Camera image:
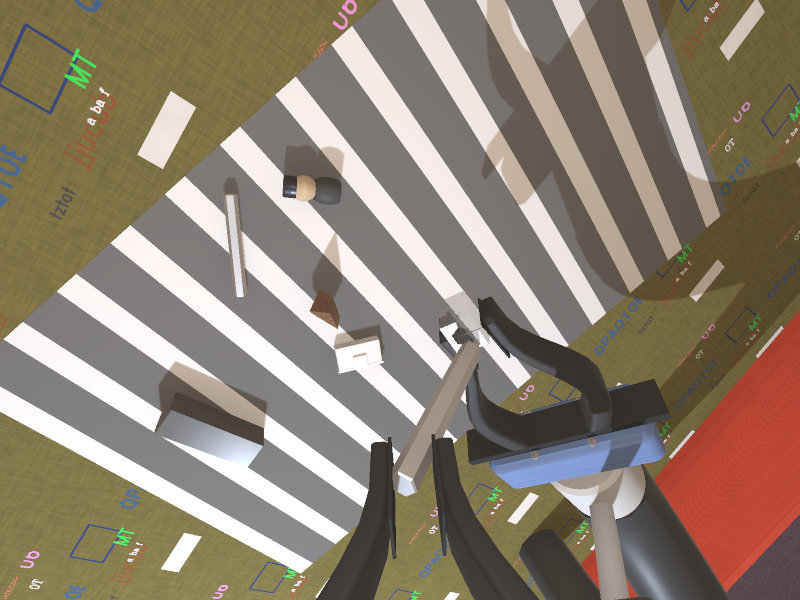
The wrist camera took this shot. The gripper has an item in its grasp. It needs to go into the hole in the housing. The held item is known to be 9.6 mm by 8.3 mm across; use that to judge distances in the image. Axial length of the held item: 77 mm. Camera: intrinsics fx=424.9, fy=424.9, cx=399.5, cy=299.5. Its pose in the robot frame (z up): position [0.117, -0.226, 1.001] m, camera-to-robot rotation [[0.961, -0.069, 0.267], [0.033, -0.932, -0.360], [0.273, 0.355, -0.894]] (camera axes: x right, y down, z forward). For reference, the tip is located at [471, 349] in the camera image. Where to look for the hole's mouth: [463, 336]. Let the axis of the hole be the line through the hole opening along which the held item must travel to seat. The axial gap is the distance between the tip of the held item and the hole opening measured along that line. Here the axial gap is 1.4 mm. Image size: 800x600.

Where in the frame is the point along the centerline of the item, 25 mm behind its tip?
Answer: [454, 382]
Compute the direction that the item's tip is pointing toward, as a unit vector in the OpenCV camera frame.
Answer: [0.40, -0.42, 0.82]
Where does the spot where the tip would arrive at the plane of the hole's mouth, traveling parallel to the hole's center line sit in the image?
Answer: [471, 347]
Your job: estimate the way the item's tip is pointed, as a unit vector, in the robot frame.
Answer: [0.63, 0.11, -0.77]
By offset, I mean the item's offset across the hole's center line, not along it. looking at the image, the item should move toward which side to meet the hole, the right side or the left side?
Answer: the left side
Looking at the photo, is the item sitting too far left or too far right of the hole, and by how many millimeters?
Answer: Too far right, 3.6 mm
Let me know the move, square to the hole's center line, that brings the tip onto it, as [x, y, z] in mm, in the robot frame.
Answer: [-3.9, 5.5, -0.5]
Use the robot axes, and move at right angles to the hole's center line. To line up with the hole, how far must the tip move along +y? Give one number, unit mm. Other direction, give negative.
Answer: 5.5
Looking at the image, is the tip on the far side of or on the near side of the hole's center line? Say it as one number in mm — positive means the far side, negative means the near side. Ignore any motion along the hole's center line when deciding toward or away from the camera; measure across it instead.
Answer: 5.8
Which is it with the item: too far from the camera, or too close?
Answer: Too far from the camera, 5.8 mm.
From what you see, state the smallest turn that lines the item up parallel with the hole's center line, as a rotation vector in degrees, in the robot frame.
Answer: [5, 13, 6]
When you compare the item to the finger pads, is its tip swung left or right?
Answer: Right
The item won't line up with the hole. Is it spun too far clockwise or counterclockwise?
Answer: It's spun 14° too far clockwise.
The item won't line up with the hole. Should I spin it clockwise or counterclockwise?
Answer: Spin it 14° counterclockwise.
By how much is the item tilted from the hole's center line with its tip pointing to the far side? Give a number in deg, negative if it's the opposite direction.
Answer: 7
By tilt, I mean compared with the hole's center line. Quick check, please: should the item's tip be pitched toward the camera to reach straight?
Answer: Yes
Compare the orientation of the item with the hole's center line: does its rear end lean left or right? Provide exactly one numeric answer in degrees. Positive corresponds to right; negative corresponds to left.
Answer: -13
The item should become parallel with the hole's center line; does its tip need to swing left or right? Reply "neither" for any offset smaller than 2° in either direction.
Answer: Left
